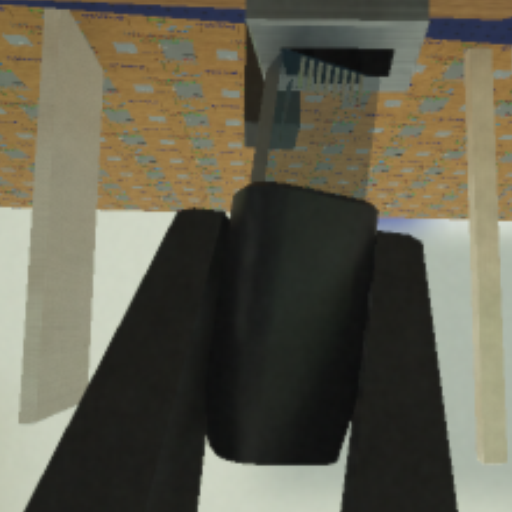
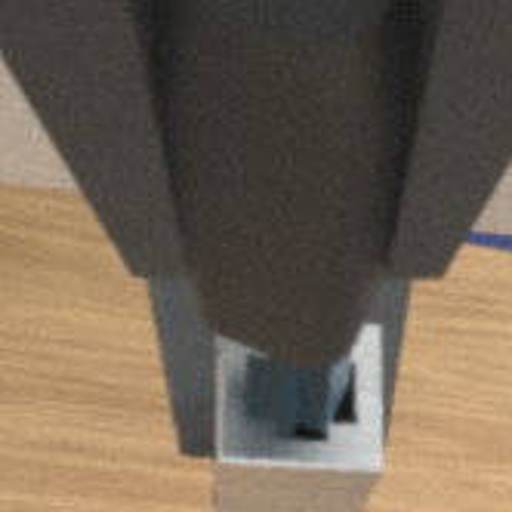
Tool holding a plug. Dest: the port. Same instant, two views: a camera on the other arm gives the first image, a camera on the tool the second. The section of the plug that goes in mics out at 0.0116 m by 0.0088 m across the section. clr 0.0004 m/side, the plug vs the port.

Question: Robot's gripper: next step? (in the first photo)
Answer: Swing the plug's back end 7° right, pivoting on its leading end. Turn it 23° counterclockwise, as seen from its back end. Move the plug 1.7 mm right and 0.6 mm towards the camera. Then slide it straight in.
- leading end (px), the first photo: (322, 72)
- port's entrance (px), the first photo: (337, 63)
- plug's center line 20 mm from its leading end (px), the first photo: (300, 243)
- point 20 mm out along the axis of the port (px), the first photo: (337, 236)
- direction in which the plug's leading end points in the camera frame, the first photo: [0.12, -0.99, 0.11]
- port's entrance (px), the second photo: (302, 390)
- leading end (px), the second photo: (287, 389)
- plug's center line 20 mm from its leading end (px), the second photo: (287, 252)
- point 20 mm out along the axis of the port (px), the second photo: (334, 256)
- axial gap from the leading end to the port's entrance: 0.9 mm
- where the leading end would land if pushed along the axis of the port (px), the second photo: (286, 394)
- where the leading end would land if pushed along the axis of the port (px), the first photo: (323, 65)
